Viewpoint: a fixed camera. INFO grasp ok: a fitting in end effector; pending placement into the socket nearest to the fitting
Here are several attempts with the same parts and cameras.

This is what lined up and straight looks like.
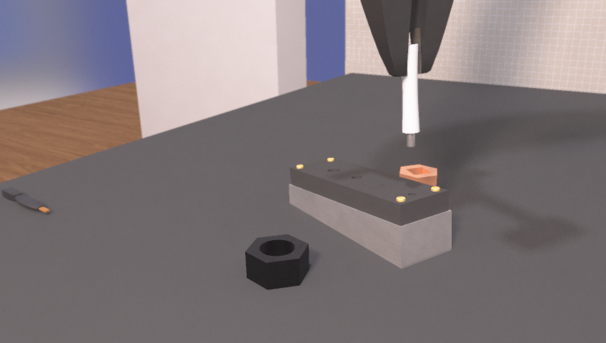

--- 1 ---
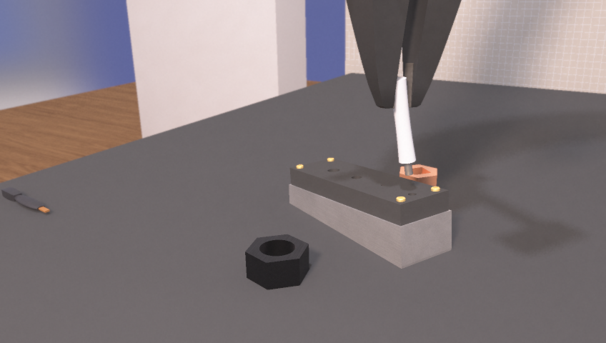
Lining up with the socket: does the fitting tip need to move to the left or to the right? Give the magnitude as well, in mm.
2 mm right
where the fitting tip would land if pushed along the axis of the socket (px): [409, 192]

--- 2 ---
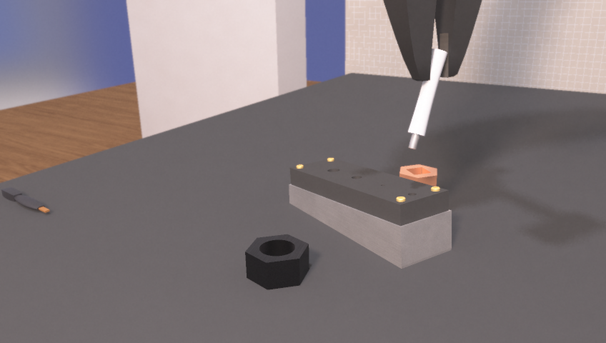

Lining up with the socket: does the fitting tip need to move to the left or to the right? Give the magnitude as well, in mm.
1 mm left
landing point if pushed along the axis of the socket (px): [413, 194]

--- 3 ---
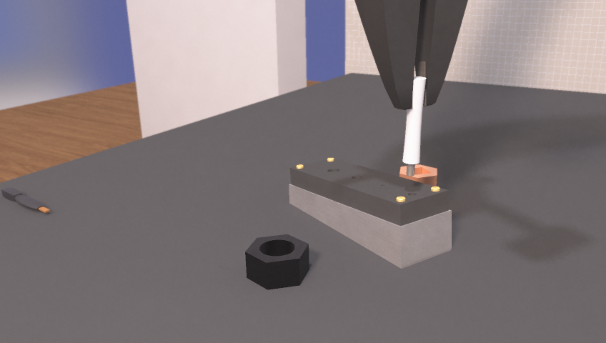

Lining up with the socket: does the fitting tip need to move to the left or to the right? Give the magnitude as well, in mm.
1 mm right
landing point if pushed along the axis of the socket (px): [410, 193]

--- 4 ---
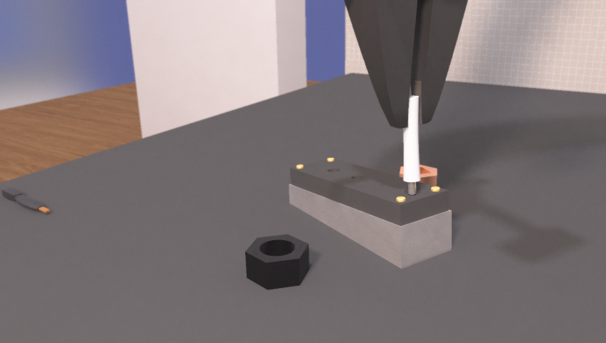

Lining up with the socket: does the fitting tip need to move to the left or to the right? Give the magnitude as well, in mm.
0 mm
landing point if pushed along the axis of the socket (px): [412, 194]

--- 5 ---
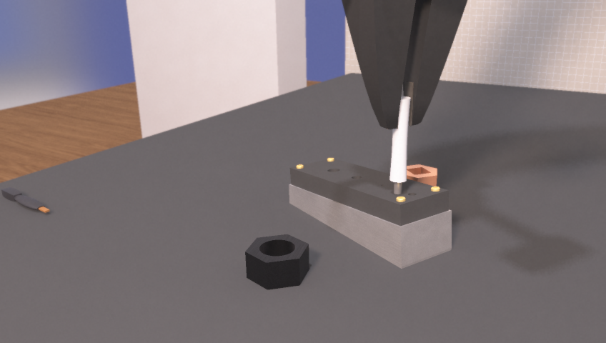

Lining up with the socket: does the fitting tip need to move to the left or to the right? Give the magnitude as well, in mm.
9 mm right
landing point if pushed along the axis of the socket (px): [397, 194]

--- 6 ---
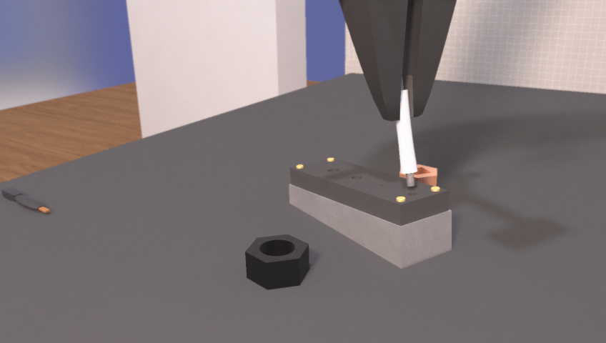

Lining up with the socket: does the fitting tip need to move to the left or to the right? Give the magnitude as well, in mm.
1 mm right
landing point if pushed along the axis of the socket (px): [411, 189]

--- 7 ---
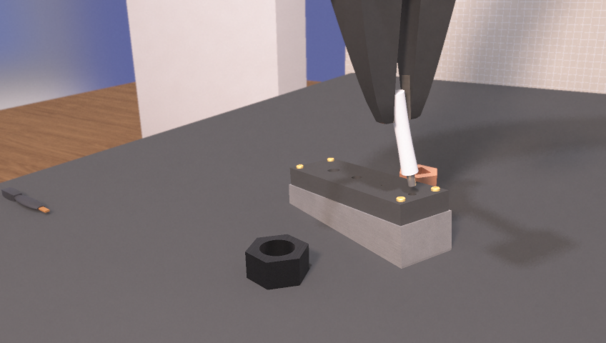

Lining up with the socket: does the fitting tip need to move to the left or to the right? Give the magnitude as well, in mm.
0 mm
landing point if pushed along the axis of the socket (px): [412, 193]
